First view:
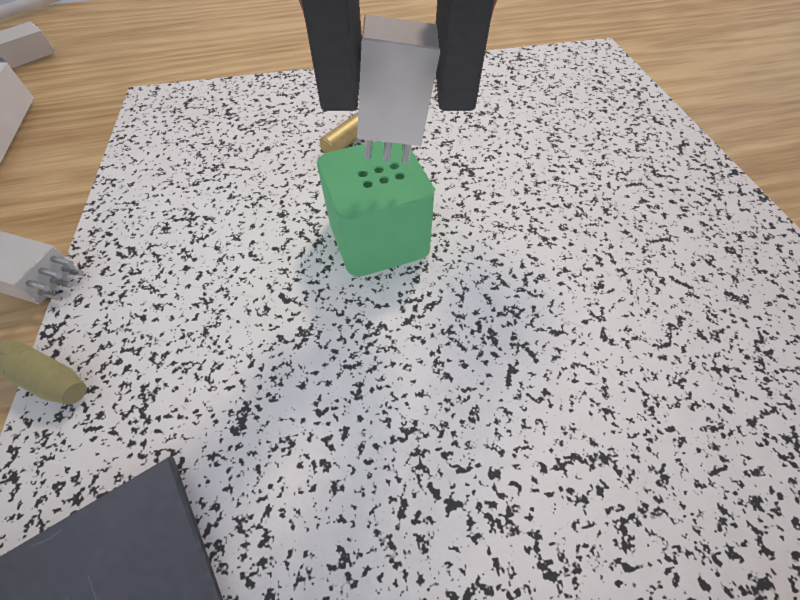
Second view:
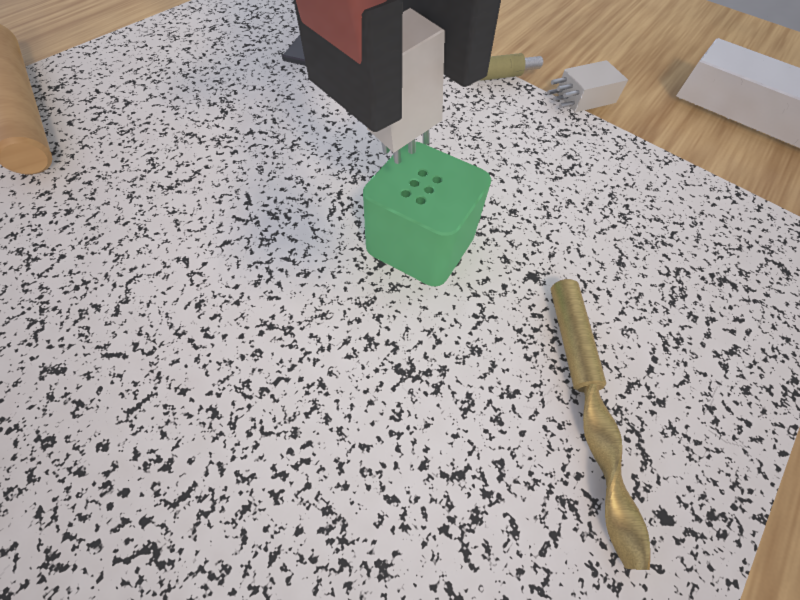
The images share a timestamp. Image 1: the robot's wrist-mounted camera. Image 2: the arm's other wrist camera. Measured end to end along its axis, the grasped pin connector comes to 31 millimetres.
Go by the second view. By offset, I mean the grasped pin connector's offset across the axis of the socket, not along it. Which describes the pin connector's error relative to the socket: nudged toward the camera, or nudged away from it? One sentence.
It's nudged away from the camera.
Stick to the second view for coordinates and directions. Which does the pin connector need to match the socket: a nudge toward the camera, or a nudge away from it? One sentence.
It needs a nudge toward the camera.
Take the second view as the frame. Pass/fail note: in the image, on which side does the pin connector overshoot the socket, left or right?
Left
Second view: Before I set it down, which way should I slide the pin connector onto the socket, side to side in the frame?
Right
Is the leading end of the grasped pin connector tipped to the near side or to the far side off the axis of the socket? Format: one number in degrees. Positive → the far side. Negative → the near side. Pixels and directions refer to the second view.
5.6
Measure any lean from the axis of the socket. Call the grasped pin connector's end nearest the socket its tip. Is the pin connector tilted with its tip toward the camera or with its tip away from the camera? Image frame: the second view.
It's tilted 5.6° with its tip away from the camera.
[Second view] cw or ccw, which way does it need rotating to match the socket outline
ccw
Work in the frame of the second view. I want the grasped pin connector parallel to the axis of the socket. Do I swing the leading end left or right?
left
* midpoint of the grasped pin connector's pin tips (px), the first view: (386, 152)
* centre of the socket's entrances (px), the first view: (381, 174)
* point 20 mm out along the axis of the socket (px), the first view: (377, 113)
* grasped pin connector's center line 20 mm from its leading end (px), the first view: (395, 80)
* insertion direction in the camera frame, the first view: [0.01, 0.56, 0.83]
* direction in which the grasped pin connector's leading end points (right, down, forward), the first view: [-0.13, 0.55, 0.82]
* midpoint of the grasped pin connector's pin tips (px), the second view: (406, 146)
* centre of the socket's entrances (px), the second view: (421, 185)
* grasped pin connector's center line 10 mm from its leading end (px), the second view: (403, 116)
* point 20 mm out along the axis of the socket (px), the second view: (428, 128)
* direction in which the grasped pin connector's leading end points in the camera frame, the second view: [0.07, 0.43, 0.90]
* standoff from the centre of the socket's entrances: 11.9 mm
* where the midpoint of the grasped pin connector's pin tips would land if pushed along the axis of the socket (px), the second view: (404, 178)
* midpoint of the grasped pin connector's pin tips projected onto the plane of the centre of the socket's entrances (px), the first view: (388, 186)
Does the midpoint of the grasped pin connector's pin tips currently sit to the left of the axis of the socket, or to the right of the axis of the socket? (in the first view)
right
